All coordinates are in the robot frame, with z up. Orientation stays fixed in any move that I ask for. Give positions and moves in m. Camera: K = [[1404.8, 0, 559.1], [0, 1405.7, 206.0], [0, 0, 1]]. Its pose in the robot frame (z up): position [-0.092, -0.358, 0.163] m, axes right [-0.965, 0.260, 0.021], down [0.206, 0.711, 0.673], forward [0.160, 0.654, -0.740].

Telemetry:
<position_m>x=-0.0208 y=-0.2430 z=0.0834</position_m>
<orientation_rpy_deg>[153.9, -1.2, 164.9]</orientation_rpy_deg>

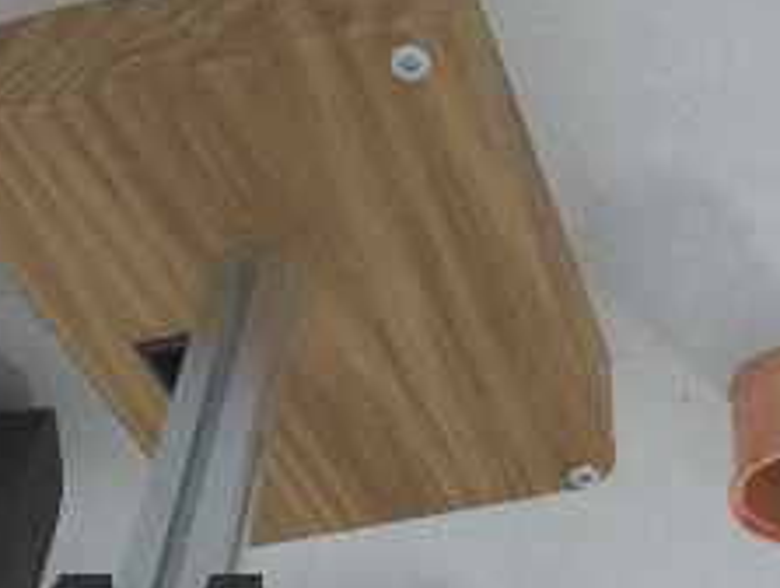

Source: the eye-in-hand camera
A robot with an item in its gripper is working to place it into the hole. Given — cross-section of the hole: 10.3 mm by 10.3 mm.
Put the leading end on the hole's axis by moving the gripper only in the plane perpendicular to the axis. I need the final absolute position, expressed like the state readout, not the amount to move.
x=-0.0024 y=-0.2249 z=0.0834
